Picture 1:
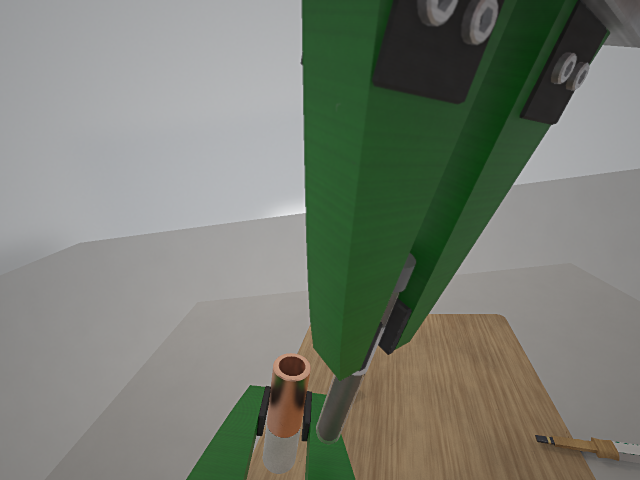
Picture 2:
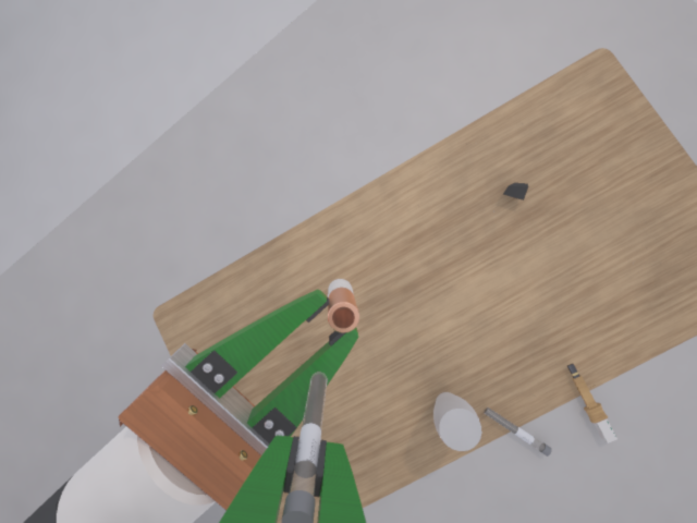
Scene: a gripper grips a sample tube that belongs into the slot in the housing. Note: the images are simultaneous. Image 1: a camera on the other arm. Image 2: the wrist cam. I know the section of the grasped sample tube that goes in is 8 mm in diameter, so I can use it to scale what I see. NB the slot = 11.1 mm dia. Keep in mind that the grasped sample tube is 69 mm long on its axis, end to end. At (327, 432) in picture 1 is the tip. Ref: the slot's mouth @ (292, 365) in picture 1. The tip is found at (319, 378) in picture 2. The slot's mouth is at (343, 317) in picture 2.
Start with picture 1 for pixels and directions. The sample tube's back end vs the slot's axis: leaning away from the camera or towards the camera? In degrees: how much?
8° towards

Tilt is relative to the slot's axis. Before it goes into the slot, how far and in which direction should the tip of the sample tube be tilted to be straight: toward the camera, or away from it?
8° toward the camera

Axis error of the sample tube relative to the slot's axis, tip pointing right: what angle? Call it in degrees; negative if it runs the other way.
-4

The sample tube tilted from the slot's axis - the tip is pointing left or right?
left

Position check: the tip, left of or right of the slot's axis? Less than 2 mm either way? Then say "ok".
right

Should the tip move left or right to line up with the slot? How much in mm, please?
16.6 mm left

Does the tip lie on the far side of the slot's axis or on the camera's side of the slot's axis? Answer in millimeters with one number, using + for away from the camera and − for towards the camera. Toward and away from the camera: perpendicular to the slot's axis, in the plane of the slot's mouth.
-28.1
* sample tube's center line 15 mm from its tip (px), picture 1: (337, 404)
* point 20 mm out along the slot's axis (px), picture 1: (297, 325)
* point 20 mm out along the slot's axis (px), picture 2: (345, 332)
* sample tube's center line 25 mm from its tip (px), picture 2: (313, 415)
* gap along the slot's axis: 2.1 mm
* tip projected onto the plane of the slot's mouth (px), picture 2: (319, 376)
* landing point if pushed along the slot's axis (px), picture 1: (326, 436)

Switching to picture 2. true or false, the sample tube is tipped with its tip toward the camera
true

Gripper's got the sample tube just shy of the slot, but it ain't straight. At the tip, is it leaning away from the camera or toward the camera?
Toward
